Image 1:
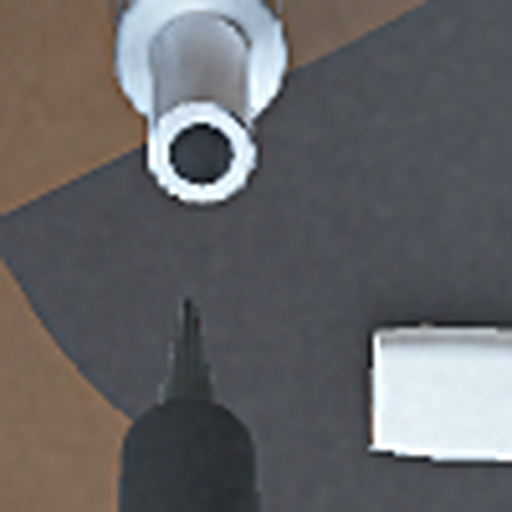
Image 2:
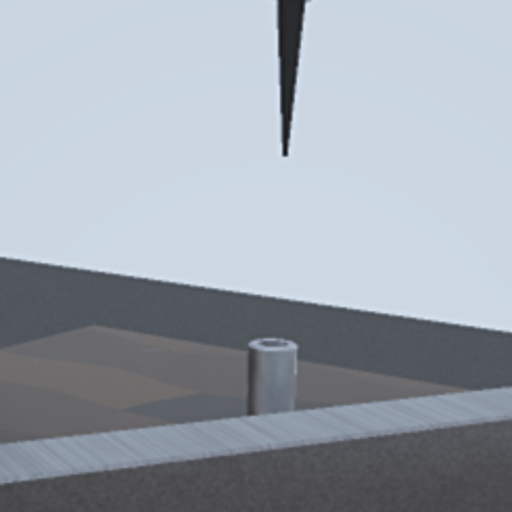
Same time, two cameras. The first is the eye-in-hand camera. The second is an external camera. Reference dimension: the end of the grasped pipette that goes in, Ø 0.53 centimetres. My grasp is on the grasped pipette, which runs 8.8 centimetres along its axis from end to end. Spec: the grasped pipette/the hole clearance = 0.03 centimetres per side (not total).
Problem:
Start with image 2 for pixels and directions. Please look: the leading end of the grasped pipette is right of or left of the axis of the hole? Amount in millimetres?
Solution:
1 mm right

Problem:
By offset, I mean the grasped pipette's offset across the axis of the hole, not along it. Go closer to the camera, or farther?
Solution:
Farther.

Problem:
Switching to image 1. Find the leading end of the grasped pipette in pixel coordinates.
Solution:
(188,304)

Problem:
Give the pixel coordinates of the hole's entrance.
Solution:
(201,154)

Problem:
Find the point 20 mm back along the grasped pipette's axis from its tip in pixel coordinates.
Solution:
(188,408)

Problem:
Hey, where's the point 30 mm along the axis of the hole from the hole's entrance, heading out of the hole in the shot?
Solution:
(202,274)

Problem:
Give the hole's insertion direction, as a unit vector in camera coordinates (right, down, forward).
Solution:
[-0.03, -0.30, 0.95]

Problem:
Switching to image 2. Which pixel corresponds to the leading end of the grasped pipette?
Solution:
(284,156)

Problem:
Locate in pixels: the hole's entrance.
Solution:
(273,343)

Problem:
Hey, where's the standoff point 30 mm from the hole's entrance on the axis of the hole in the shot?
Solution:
(279,187)

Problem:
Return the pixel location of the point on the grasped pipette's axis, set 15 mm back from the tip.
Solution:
(288,72)

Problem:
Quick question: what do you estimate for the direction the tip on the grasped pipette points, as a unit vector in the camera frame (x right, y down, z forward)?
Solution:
[-0.04, 0.96, 0.29]

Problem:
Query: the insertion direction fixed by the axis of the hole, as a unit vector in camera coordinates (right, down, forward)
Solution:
[-0.04, 0.96, 0.29]

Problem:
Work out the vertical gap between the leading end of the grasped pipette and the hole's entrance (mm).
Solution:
36

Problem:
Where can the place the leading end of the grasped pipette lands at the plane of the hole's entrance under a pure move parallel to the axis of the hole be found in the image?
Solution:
(277,344)

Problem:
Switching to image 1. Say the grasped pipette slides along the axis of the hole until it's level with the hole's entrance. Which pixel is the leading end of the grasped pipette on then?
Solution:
(188,157)
